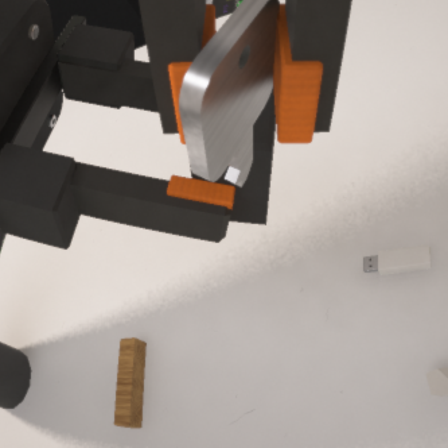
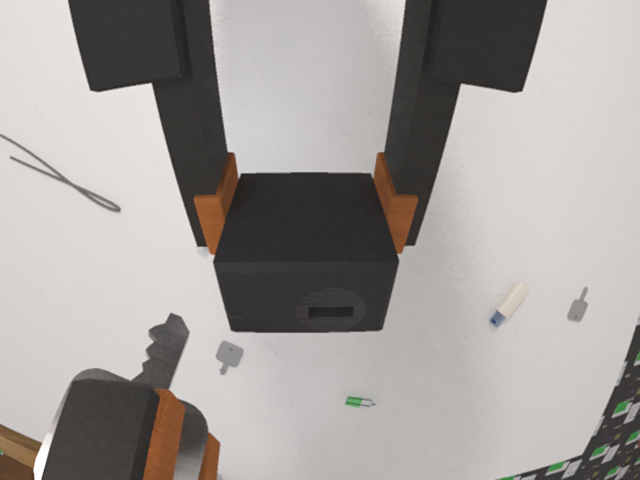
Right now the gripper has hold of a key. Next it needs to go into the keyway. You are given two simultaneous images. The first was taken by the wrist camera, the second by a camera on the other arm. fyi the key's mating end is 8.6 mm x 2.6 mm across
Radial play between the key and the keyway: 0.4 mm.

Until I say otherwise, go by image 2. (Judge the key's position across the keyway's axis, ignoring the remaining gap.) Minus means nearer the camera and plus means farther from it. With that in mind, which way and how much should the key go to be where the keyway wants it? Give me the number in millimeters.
-9 mm
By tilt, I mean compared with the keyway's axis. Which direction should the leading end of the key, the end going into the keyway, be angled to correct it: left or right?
left
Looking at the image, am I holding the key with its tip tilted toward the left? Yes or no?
No
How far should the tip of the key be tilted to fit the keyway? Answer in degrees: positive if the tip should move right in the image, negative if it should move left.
-6.3°
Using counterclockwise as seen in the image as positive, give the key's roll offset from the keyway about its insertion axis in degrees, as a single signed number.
-20.3
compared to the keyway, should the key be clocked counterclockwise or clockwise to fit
counterclockwise
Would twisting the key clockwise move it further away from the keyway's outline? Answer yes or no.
Yes
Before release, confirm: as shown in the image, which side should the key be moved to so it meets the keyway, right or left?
Right
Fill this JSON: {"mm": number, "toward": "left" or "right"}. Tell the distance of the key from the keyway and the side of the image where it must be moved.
{"mm": 33, "toward": "right"}
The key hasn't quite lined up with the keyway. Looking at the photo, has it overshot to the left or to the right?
It has overshot to the left.
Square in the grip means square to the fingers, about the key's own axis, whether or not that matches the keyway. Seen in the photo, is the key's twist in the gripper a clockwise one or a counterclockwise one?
It's a clockwise twist.
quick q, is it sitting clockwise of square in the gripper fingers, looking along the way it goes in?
yes
